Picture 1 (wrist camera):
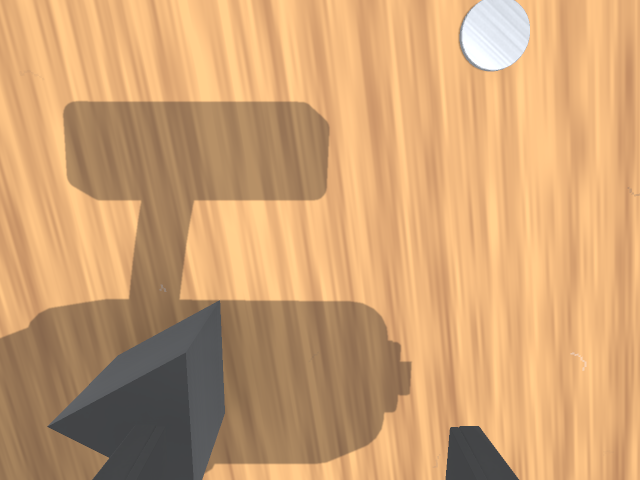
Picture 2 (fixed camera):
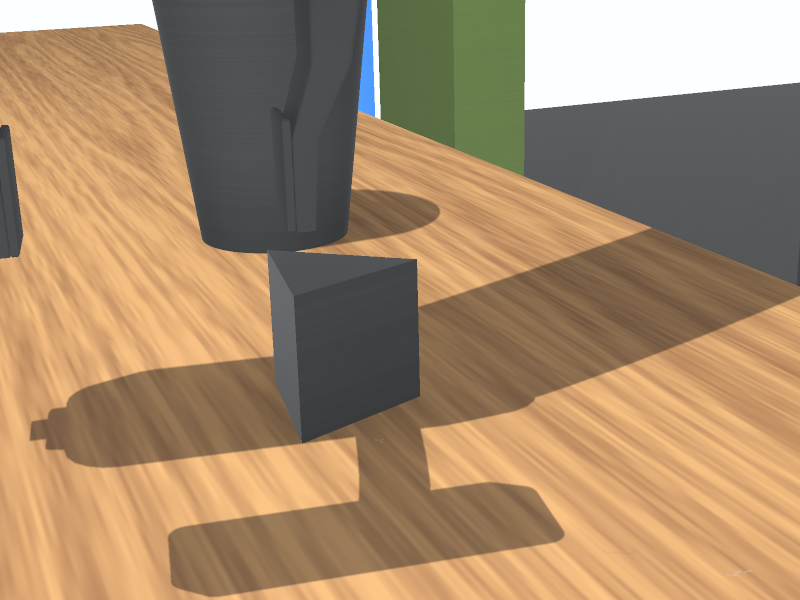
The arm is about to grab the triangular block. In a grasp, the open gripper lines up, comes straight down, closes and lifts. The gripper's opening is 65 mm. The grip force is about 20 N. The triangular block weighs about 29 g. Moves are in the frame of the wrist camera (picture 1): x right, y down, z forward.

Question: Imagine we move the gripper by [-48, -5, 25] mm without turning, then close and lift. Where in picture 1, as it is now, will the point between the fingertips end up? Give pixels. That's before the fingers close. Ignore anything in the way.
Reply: [149, 399]

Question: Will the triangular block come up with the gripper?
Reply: Yes

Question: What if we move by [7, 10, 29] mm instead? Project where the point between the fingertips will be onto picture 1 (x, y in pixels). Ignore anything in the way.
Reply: [334, 445]

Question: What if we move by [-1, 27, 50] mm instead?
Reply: [308, 463]

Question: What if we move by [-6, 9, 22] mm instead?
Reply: [288, 452]

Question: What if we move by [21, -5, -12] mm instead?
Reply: [407, 467]

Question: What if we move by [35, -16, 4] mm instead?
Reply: [453, 387]

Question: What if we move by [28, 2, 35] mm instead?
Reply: [397, 410]
